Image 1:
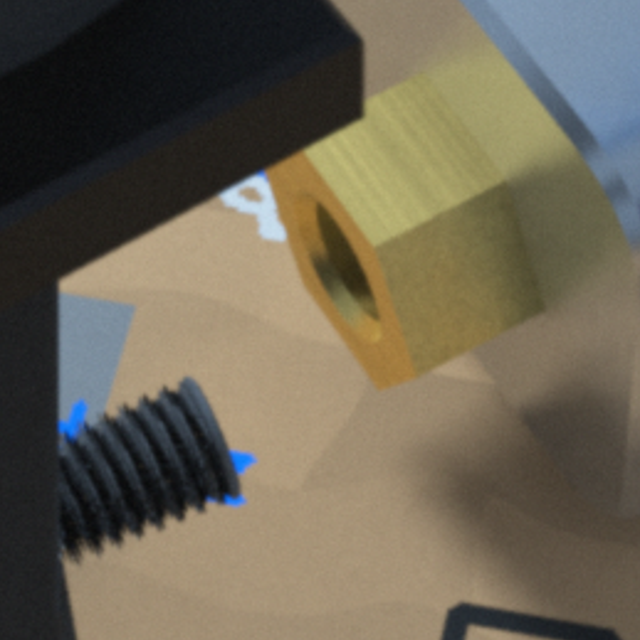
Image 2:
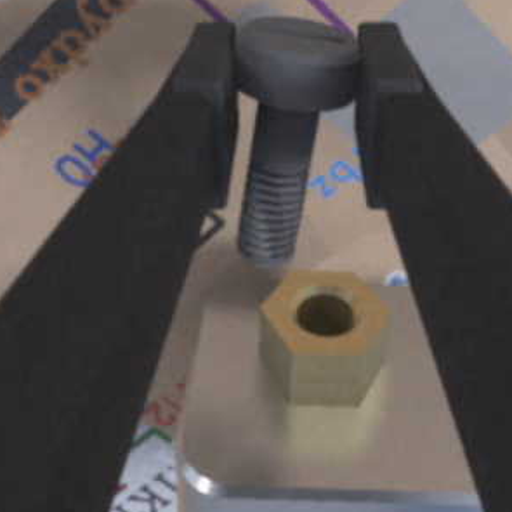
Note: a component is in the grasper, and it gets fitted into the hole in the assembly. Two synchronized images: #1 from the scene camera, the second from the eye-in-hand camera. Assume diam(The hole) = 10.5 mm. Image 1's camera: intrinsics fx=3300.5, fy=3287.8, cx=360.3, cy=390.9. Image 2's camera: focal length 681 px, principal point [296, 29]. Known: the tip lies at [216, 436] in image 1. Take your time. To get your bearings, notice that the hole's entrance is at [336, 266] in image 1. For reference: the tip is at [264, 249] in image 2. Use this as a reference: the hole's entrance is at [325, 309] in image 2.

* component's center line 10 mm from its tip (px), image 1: [88, 489]
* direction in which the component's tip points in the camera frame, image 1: [0.91, -0.38, 0.16]
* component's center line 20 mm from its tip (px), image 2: [283, 139]
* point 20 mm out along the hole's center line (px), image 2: [332, 214]
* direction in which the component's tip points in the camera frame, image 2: [-0.16, 0.94, 0.30]
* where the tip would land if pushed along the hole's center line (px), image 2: [262, 329]
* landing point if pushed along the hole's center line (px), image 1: [411, 334]

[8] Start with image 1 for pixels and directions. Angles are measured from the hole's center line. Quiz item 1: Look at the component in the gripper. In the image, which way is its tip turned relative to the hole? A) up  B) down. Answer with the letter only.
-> B

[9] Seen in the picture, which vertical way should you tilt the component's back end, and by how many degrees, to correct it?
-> Down, 5°

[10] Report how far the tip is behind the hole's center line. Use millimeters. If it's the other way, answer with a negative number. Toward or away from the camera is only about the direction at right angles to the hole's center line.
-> -10.0

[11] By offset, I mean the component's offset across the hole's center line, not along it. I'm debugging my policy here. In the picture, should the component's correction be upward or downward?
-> Upward

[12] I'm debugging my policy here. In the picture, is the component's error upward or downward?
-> Downward

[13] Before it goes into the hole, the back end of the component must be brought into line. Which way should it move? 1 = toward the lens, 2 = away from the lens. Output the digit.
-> 1

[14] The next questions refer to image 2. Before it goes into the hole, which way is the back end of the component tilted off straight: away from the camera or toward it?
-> The back end is tilted 3° away from the camera.

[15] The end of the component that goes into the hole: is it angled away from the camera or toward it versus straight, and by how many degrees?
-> Toward the camera, 3°
